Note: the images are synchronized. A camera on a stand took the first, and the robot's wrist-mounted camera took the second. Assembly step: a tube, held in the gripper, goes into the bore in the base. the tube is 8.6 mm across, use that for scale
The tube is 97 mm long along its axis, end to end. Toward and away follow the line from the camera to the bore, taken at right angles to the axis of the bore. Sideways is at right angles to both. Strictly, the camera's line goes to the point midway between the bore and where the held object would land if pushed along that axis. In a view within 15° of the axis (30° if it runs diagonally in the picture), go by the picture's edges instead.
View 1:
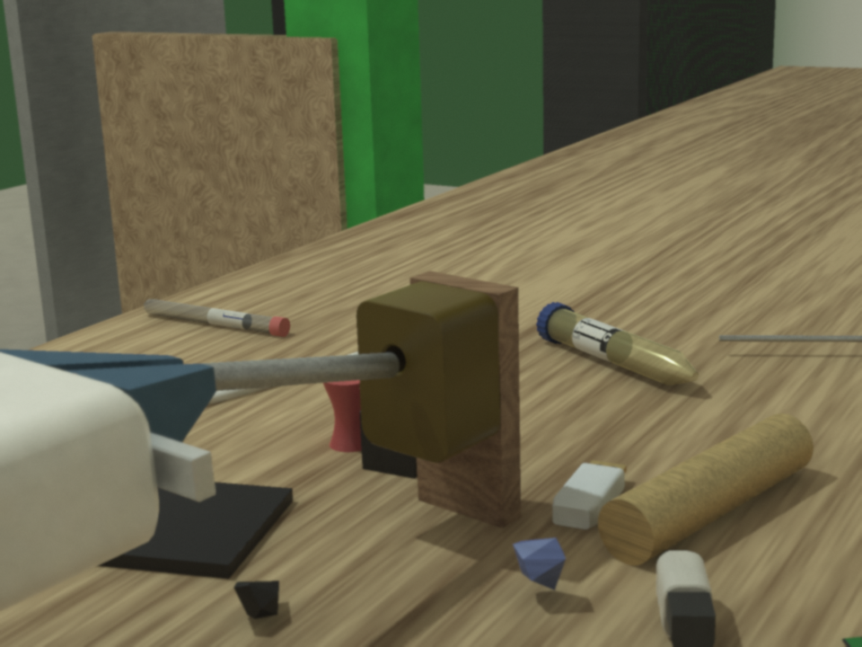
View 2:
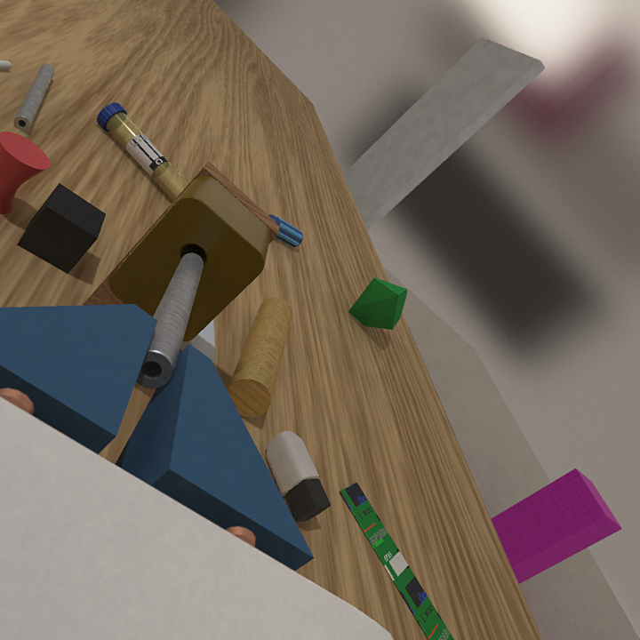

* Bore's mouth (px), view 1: (393, 359)
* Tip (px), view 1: (390, 365)
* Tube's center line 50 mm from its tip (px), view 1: (282, 372)
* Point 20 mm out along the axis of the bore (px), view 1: (354, 375)
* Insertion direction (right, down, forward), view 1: [0.64, -0.25, 0.73]
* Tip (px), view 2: (192, 264)
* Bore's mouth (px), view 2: (192, 257)
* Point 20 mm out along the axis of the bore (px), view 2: (180, 279)
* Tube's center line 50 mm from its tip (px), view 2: (177, 302)
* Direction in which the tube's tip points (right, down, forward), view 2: [-0.14, -0.32, 0.94]
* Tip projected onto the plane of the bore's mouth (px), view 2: (193, 260)
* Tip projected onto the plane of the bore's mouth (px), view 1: (396, 362)
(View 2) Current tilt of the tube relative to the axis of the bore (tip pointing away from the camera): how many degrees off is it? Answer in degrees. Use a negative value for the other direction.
+13
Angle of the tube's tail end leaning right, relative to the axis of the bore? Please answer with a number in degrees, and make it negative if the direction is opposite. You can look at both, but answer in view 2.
+1
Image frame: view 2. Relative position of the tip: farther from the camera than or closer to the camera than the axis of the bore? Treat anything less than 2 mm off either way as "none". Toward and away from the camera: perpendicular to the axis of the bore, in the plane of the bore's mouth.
none
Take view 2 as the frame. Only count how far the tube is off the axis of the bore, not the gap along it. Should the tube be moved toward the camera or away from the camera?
toward the camera
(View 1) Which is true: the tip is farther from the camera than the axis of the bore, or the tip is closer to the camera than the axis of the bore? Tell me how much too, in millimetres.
Closer, 1 mm
